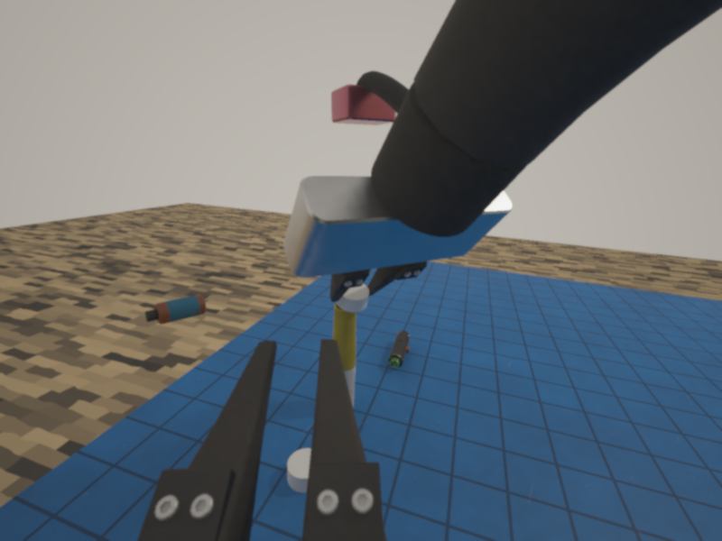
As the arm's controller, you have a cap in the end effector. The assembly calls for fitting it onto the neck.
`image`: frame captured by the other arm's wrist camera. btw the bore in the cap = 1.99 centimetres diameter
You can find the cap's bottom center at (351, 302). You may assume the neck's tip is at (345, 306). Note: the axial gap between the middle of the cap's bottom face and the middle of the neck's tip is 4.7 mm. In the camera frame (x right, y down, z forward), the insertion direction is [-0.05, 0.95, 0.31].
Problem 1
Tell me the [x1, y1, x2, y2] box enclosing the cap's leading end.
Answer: [336, 292, 366, 312]
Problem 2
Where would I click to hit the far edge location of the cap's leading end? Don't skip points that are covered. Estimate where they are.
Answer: (352, 292)
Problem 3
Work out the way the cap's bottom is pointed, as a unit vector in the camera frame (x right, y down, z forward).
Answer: [-0.14, 0.82, 0.56]
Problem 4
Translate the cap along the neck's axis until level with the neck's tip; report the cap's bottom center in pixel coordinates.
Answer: (351, 307)
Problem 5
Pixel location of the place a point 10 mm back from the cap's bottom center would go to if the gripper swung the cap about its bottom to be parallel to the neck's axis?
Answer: (352, 290)
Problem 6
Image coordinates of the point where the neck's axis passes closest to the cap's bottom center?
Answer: (345, 300)
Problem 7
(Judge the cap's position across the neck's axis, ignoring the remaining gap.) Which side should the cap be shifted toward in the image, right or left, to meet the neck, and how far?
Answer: Left, 5.0 mm
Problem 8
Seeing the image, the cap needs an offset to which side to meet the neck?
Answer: The left
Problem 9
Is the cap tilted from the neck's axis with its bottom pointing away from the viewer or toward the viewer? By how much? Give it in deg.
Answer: Away, 16 degrees
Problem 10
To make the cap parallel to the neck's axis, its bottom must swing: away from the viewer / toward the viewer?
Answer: Toward
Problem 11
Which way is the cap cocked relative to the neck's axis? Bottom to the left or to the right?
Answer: Left
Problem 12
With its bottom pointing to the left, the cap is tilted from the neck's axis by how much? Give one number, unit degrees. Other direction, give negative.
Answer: 5
